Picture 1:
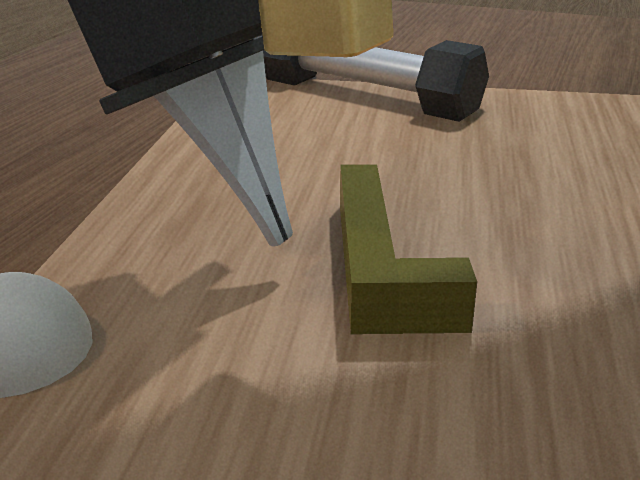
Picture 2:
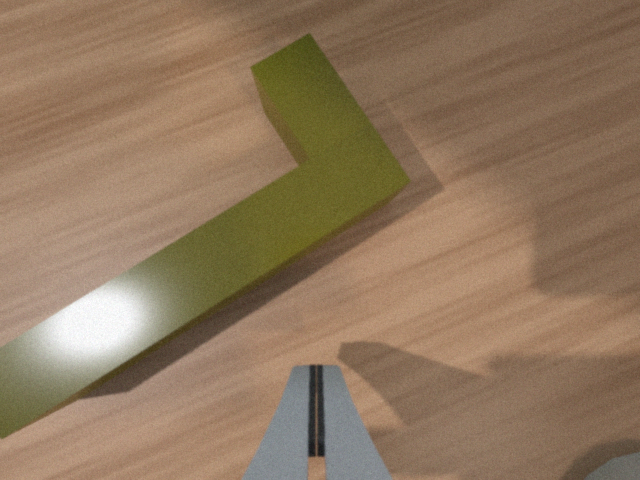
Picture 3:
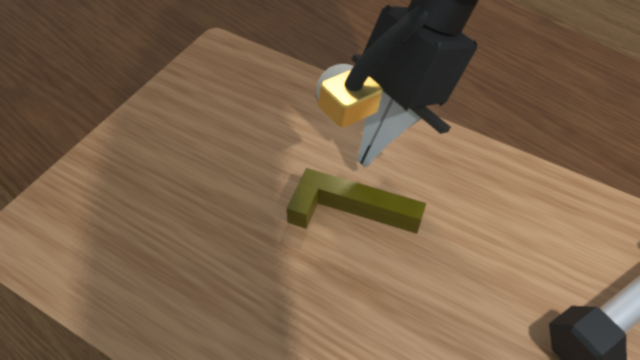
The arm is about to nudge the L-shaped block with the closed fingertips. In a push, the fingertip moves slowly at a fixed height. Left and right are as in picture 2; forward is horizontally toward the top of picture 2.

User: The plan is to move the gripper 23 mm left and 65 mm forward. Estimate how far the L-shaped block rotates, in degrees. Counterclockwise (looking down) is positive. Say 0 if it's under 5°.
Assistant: 31
